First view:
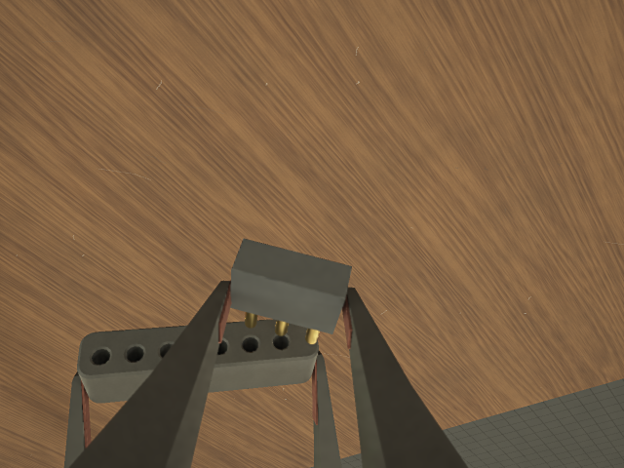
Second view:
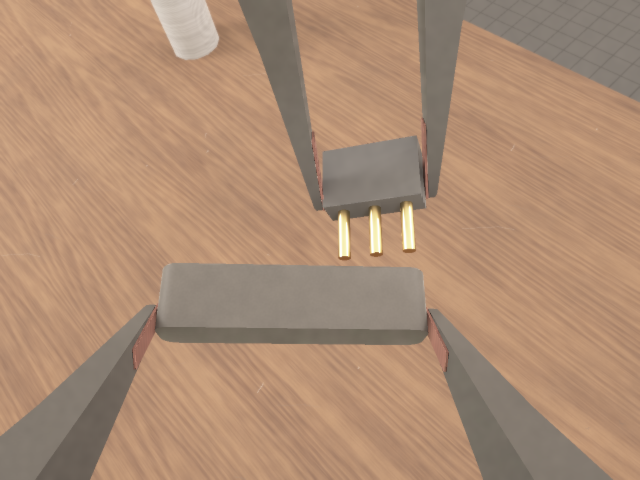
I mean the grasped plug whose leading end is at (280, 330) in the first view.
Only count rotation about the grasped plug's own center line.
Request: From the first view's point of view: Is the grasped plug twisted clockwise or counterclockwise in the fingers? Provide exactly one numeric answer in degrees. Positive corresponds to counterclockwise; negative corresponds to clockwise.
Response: -11
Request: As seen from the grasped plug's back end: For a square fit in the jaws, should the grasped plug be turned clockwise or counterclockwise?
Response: Counterclockwise
